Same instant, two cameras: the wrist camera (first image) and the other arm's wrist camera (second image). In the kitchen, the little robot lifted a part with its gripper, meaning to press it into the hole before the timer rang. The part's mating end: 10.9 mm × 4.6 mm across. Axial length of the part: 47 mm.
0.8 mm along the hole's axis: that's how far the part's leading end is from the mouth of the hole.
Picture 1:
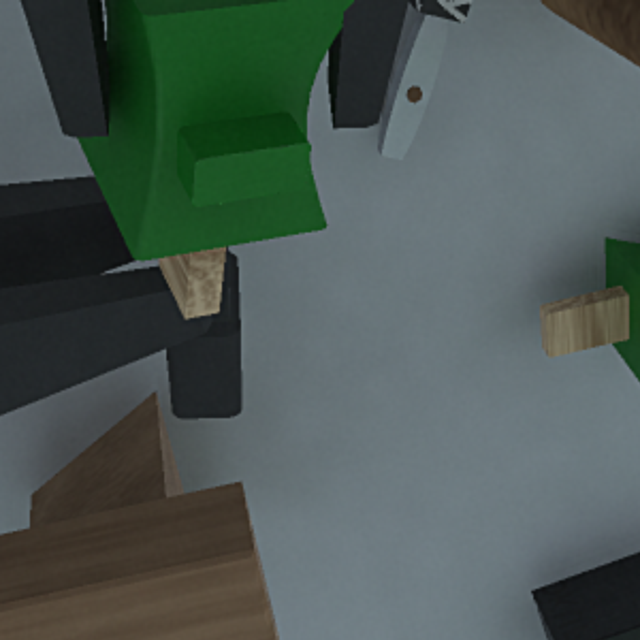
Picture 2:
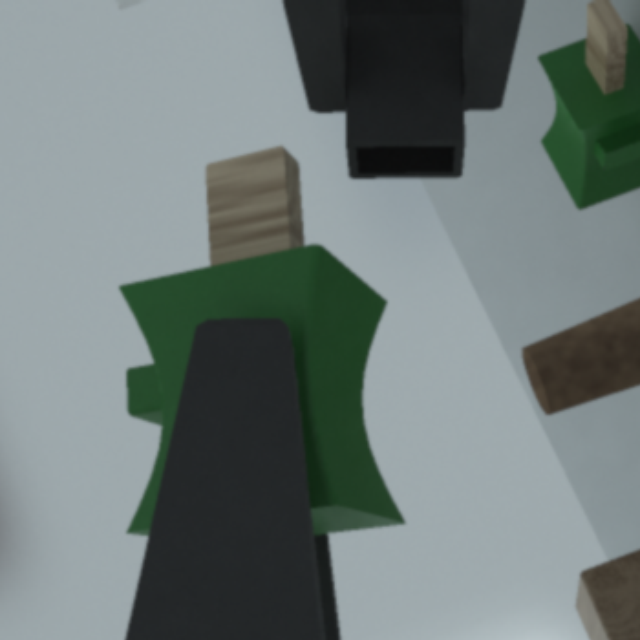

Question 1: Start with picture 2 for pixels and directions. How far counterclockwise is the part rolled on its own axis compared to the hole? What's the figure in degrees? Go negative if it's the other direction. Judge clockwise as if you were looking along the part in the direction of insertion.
19
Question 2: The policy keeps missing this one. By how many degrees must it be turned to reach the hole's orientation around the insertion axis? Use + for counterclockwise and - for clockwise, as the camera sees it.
-19°
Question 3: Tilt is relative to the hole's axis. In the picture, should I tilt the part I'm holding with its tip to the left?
No
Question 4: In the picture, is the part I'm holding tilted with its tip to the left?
Yes
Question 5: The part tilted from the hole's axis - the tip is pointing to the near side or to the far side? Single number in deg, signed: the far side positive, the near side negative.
-6
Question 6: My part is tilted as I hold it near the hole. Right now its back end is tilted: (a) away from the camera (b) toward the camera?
a
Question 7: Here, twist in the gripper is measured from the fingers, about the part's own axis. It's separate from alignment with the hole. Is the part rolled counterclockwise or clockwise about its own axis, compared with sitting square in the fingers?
counterclockwise
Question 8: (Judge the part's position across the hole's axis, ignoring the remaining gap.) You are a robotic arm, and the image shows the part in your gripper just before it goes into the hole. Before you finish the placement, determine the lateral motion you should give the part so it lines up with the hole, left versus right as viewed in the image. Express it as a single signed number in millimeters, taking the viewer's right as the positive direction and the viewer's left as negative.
+19.6 mm
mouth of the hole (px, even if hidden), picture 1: (196, 191)
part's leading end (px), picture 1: (188, 289)
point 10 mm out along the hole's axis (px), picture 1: (192, 133)
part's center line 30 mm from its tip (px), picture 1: (204, 85)
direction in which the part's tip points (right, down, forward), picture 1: [-0.08, 0.61, 0.79]
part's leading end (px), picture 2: (252, 161)
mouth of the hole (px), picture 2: (405, 160)
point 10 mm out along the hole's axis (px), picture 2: (406, 229)
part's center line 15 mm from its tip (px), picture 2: (258, 273)
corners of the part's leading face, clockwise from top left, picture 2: (207, 163), (281, 145), (296, 160), (224, 177)
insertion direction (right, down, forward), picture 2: [0.00, -0.95, 0.30]
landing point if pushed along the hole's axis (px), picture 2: (252, 156)
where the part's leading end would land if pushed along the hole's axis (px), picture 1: (188, 293)
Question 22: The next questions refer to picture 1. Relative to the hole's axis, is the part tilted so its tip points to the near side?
yes
